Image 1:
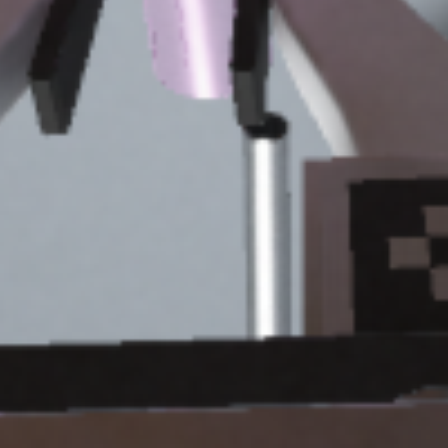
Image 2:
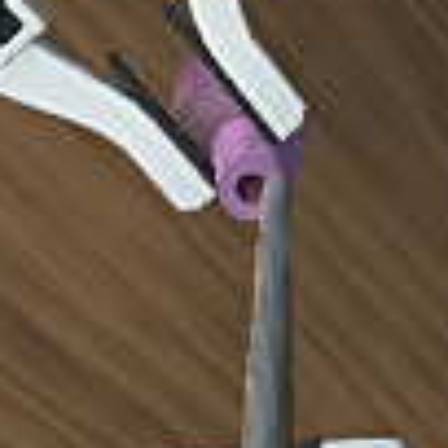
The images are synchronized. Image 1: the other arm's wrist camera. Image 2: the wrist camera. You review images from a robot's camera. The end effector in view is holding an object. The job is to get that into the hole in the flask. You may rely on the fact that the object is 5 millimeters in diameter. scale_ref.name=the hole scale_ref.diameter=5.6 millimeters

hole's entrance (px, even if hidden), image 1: [214, 61]
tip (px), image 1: [266, 126]
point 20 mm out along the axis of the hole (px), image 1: [233, 211]
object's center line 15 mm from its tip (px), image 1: [267, 238]
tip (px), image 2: [277, 189]
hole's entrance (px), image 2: [251, 188]
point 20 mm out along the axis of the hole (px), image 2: [258, 220]
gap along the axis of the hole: 9.2 mm
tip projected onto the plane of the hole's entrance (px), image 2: [273, 176]
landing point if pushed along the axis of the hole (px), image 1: [258, 54]
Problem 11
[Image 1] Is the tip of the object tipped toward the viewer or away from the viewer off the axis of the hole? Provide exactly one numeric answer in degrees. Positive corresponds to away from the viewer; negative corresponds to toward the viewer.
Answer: 2.1
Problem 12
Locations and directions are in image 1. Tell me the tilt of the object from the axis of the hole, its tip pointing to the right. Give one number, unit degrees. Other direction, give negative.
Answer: 4.6
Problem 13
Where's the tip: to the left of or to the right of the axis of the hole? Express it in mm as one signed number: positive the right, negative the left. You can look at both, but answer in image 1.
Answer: 4.5
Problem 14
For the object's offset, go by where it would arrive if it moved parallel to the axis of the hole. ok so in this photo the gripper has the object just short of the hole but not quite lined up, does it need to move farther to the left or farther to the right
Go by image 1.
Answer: farther to the left
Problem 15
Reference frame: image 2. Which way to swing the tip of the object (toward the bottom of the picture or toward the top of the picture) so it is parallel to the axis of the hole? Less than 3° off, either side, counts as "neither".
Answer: neither
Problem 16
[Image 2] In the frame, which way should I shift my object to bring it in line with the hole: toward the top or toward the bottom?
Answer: bottom
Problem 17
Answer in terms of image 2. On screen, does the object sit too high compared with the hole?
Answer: Yes
